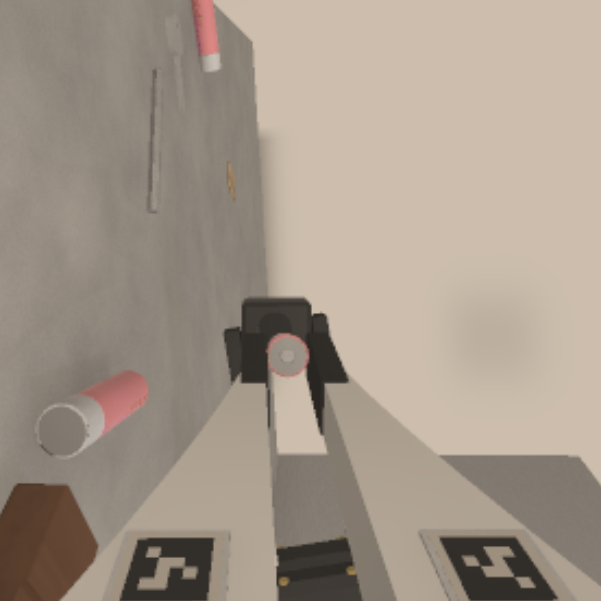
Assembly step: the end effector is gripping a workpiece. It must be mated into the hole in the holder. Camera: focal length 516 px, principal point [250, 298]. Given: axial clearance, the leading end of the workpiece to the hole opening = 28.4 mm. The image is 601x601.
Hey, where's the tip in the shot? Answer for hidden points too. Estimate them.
[284, 349]
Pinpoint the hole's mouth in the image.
[275, 328]
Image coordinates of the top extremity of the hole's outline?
[275, 311]
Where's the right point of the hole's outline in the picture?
[292, 328]
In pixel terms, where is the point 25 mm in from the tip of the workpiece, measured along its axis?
[285, 352]
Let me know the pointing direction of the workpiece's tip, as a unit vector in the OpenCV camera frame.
[0.04, 0.05, 1.00]
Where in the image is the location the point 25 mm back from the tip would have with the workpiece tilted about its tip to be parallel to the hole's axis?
[287, 363]
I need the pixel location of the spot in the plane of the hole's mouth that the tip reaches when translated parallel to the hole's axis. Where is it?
[281, 336]
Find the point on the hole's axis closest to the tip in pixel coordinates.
[277, 340]
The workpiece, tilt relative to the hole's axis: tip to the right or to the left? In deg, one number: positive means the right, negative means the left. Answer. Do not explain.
2
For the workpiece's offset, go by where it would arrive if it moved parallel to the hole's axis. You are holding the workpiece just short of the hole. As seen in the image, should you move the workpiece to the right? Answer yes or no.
No
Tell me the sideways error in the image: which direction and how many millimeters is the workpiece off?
Right, 3 mm
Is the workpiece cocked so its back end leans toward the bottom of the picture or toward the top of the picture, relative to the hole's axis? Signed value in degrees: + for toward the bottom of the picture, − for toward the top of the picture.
-10
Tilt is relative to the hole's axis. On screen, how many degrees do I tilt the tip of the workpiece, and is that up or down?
10°, up
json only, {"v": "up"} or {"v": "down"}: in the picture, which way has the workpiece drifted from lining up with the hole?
{"v": "down"}
